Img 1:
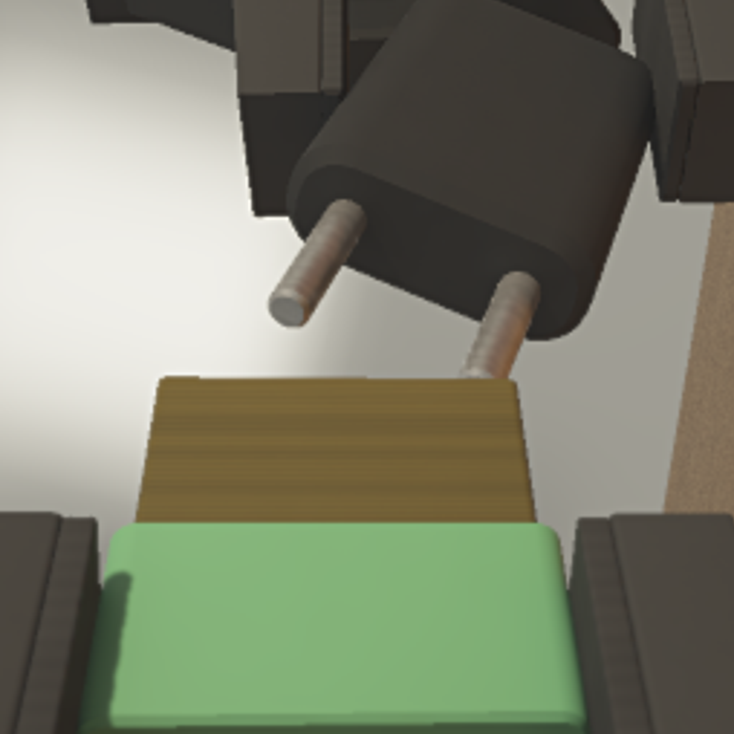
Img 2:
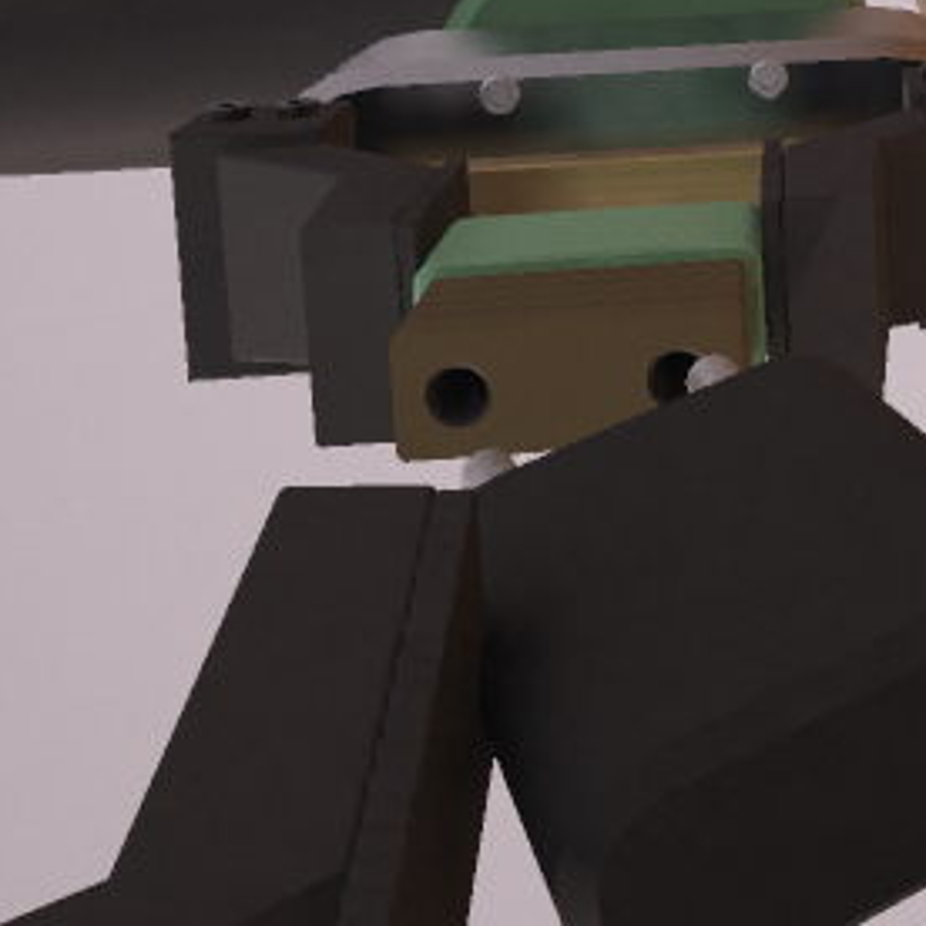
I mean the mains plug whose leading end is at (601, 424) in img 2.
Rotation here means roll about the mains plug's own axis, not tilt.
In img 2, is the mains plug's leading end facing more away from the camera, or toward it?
away
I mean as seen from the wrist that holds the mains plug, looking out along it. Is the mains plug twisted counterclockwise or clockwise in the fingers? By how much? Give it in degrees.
counterclockwise, 17 deg
